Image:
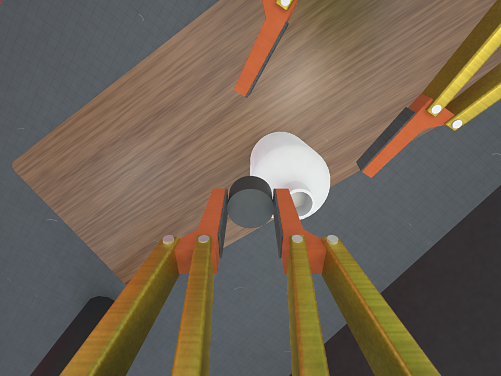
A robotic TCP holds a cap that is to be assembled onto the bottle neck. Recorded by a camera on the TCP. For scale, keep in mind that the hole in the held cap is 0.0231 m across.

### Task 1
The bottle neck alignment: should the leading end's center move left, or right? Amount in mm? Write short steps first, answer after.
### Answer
Leading end at (250, 194), bottle neck at (299, 204)
Gap along the axis ≈ 4.3 mm
Pushed straight on, it lands at (250, 192)
Its miss has a component of 44.4 px left
Scale that way ≈ 1.52 px/mm
Offset = 44.4 / 1.52 = 29.2 mm
Final answer: right, 29.2 mm

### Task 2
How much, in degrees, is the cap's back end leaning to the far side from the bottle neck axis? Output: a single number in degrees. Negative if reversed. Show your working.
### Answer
Leading end at (250, 194)
10 mm back along its center line: (250, 203)
If it were straight, that would be at (250, 200)
The difference has a component of 2.5 px to the far side
At about 1.55 px/mm, that's 2.5 / 1.55 = 1.6 mm
Its back end leans asin(1.6 / 10) = 9° that way, so its leading end points to the near side
Final answer: 9

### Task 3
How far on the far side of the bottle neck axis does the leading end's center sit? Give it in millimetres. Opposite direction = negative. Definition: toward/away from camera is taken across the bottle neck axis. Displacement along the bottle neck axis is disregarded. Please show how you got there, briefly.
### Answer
Leading end at (250, 194), bottle neck at (299, 204)
Gap along the axis ≈ 4.3 mm
Pushed straight on, it lands at (250, 192)
Its miss has a component of 22.8 px to the near side
Scale that way ≈ 1.41 px/mm
Offset = 22.8 / 1.41 = 16.2 mm
Final answer: -16.2

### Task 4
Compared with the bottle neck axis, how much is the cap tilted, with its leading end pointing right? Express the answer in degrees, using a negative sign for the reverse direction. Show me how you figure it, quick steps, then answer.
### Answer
Leading end at (250, 194)
10 mm back along its center line: (250, 203)
If it were straight, that would be at (250, 200)
The difference has a component of 0.7 px left
At about 1.65 px/mm, that's 0.7 / 1.65 = 0.4 mm
Its back end leans asin(0.4 / 10) = 2° that way, so its leading end points right
Final answer: 2
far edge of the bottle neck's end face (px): (302, 218)
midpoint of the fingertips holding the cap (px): (250, 198)
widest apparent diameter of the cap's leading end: 43 px
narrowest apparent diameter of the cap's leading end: 37 px
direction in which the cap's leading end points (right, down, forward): [0.00, -0.49, 0.87]
